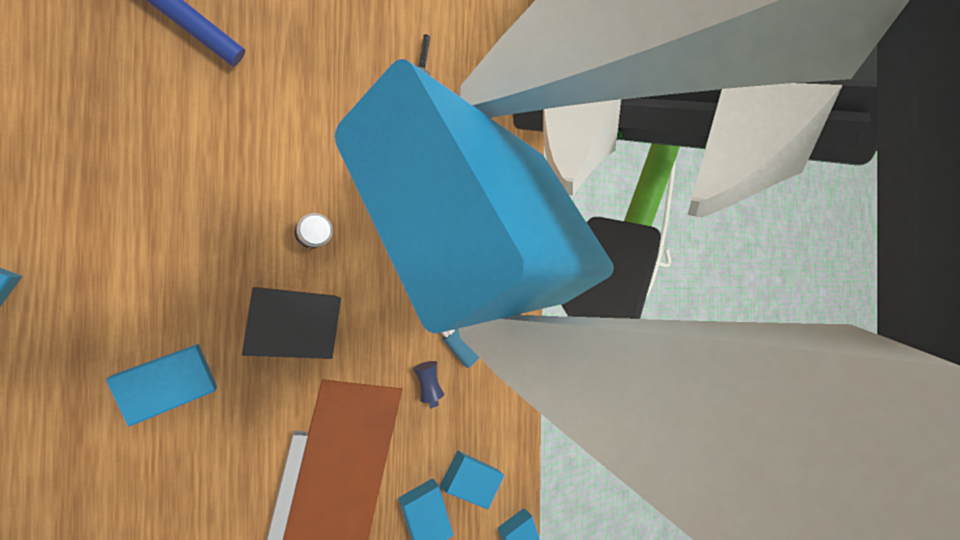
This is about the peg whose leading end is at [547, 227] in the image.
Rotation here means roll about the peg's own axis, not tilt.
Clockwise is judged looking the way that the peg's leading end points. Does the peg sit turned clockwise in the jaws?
No
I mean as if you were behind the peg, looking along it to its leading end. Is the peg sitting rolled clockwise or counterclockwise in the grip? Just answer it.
Counterclockwise
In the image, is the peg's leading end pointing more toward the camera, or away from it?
Away
